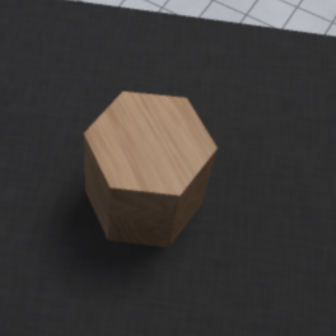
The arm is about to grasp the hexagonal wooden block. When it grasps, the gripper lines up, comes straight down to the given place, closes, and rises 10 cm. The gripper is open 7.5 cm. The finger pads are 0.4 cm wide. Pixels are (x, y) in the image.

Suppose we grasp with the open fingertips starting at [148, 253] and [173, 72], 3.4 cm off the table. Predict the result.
It's held firmly, and lifts cleanly.
